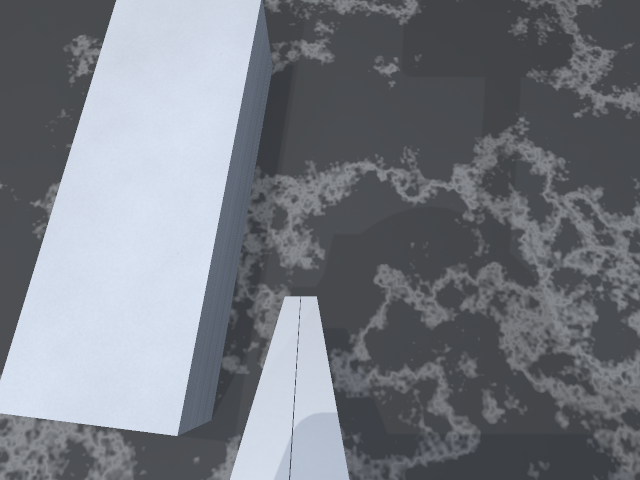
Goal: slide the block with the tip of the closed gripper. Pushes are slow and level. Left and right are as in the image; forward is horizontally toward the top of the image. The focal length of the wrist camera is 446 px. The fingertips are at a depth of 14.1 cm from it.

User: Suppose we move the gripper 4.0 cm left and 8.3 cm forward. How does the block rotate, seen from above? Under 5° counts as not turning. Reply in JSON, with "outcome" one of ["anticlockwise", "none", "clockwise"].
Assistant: {"outcome": "anticlockwise"}

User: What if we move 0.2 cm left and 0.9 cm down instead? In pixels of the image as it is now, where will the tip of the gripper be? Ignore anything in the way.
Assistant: [296, 313]

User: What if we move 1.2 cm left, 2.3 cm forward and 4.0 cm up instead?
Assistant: [247, 192]
